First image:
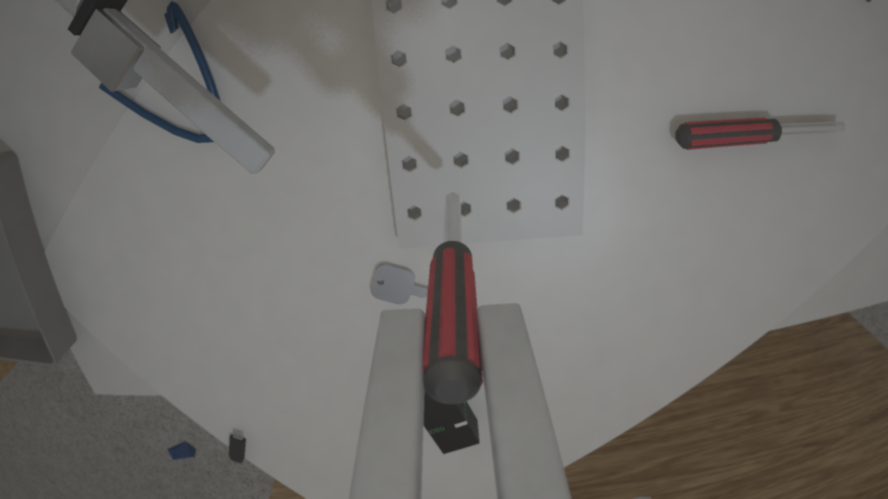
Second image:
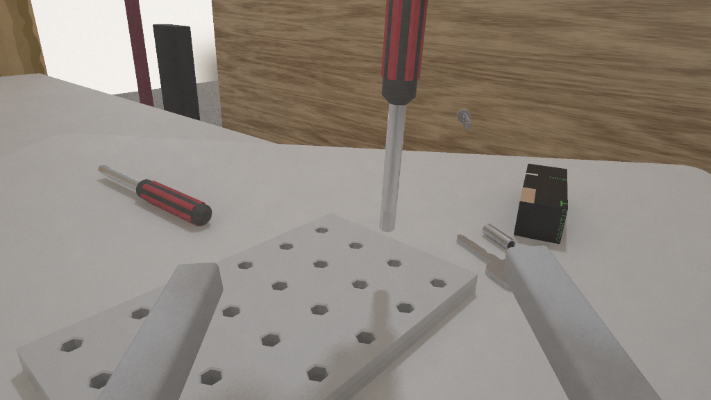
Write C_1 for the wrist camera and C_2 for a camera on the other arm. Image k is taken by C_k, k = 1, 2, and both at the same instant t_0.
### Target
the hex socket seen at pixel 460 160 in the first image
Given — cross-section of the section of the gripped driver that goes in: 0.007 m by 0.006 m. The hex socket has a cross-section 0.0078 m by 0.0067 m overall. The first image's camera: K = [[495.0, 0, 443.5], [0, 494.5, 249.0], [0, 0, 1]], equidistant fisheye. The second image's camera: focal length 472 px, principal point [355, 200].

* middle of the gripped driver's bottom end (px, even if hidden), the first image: [452, 198]
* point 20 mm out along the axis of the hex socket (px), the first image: [462, 171]
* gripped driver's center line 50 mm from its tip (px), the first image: [452, 246]
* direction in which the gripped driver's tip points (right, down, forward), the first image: [0.02, -0.44, 0.90]
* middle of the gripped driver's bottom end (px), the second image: [386, 229]
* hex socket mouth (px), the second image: [360, 283]
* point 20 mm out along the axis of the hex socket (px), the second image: [361, 245]
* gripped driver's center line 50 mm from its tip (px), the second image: [396, 118]
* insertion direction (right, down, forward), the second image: [-0.03, 0.92, 0.40]
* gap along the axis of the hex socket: 26.1 mm
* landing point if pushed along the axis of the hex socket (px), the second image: [383, 279]
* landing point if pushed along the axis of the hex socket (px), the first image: [451, 180]
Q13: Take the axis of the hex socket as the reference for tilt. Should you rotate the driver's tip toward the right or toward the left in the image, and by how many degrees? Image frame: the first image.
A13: Toward the left, 2°
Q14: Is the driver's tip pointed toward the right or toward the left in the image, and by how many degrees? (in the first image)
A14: Toward the right, 2°
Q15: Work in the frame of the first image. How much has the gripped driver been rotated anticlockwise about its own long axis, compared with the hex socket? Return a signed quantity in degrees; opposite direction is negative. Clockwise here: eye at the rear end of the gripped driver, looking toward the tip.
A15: -1
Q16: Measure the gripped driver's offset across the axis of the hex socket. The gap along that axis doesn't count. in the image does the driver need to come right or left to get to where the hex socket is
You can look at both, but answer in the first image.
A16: right
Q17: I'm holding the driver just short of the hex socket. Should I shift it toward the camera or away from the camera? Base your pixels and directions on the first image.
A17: I should shift it toward the camera.
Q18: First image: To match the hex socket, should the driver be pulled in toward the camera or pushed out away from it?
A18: Pulled in
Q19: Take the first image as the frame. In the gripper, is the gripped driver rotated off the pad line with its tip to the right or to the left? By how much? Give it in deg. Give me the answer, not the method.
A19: right, 2 degrees
